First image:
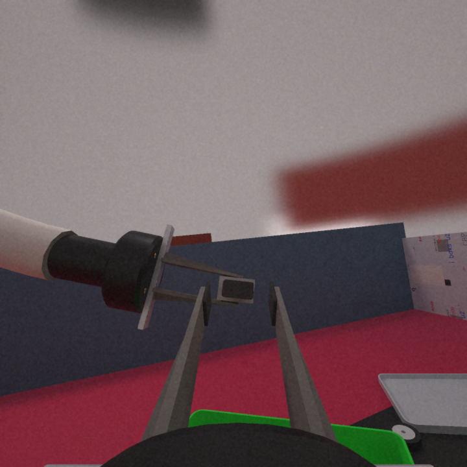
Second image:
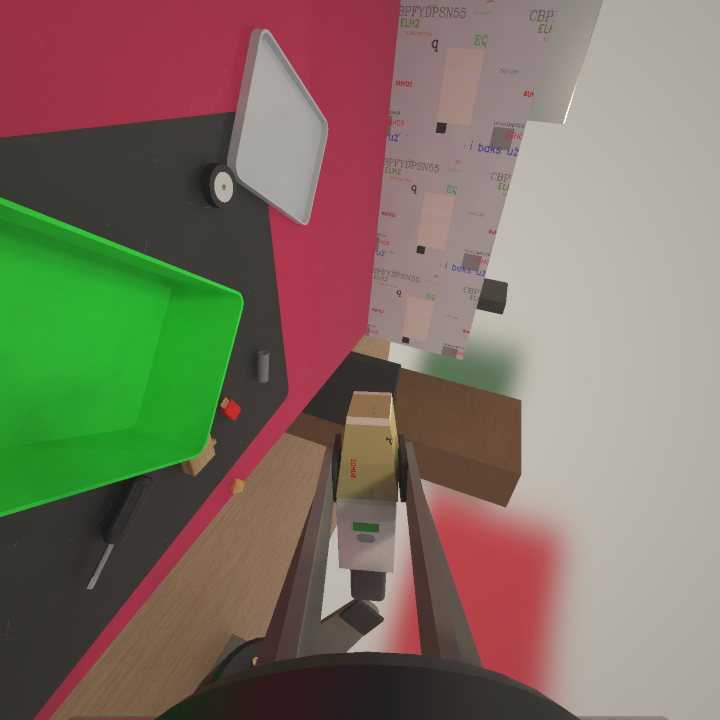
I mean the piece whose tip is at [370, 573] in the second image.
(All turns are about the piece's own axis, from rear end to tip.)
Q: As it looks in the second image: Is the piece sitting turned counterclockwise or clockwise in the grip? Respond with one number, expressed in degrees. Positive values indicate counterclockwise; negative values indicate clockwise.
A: -5
